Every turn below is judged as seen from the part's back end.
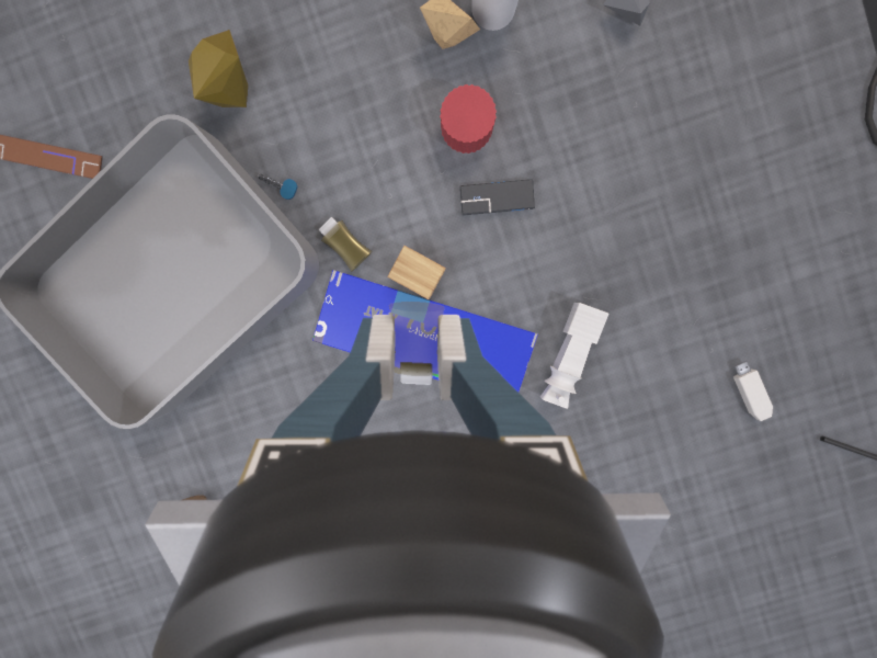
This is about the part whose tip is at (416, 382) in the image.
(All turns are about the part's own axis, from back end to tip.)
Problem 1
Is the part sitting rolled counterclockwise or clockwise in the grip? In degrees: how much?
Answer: 5° clockwise
